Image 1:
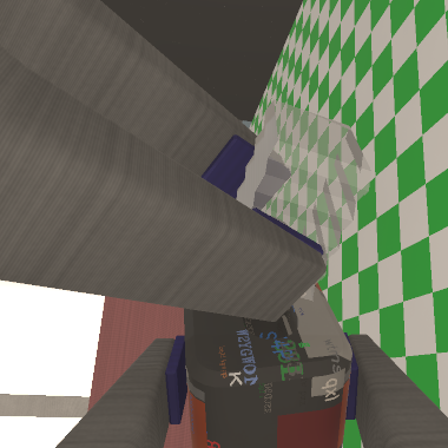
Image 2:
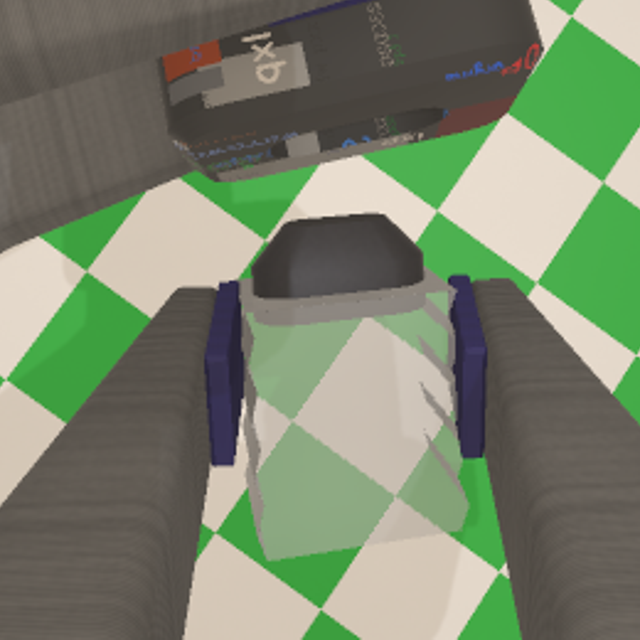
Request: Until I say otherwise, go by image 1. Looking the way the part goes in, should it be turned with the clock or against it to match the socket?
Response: Against it
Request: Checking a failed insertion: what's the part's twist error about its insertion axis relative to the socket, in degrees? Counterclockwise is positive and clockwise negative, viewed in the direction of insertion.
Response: -7.8°
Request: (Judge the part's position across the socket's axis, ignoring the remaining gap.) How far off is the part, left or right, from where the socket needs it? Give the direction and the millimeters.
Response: 2.6 mm left
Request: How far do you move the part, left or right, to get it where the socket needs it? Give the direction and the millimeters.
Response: 2.6 mm right
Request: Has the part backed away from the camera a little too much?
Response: No
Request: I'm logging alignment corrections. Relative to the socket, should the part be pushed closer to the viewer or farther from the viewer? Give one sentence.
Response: It should be pushed farther from the viewer.
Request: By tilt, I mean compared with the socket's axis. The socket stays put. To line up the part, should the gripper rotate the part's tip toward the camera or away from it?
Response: Rotate the tip 6.0° toward the camera.
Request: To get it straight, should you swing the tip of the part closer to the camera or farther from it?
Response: closer
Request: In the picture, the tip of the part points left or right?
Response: left
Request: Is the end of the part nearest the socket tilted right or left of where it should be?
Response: left
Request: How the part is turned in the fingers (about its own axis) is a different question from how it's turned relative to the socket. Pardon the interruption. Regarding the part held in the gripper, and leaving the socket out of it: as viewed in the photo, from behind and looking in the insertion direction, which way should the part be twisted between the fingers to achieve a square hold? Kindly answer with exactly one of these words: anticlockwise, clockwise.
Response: anticlockwise
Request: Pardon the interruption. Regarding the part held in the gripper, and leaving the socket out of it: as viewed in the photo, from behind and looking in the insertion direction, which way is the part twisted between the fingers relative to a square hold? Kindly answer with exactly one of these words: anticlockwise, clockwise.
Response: clockwise
